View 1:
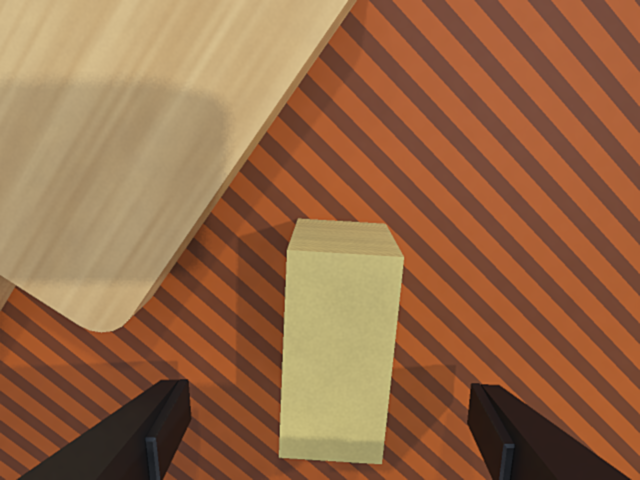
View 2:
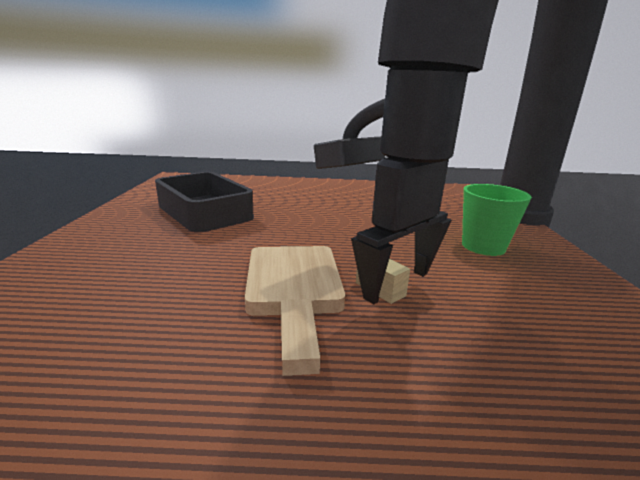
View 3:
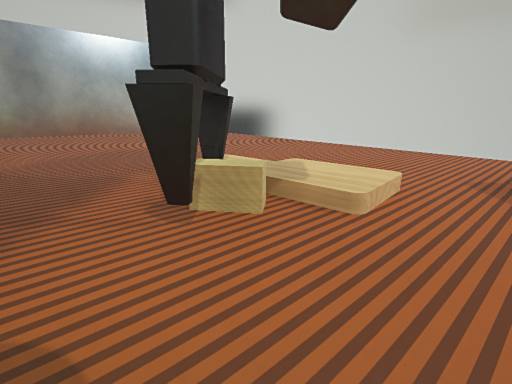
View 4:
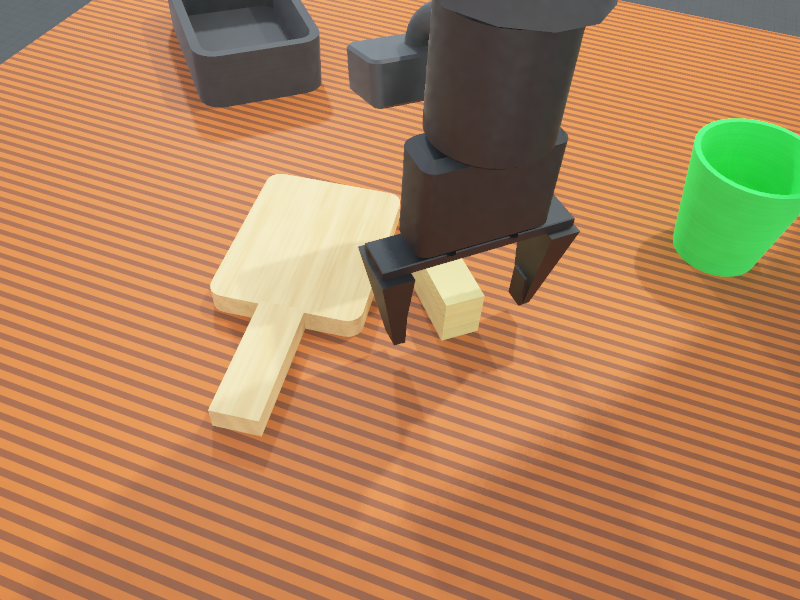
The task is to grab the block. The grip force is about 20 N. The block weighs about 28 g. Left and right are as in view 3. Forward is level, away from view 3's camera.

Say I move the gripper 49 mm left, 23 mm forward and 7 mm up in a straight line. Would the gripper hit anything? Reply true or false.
false
